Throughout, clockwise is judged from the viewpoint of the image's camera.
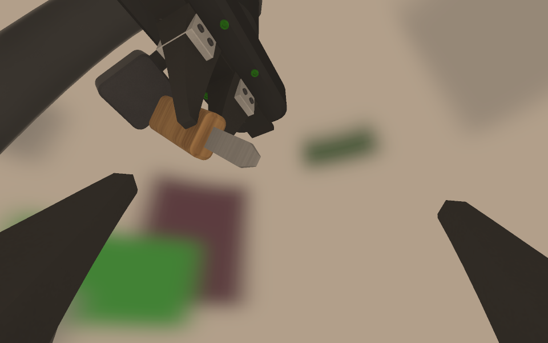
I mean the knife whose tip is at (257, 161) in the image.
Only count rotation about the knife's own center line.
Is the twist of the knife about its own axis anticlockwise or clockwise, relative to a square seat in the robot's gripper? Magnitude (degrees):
Anticlockwise, 17°
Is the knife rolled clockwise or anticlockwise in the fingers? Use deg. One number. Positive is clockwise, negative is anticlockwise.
-17
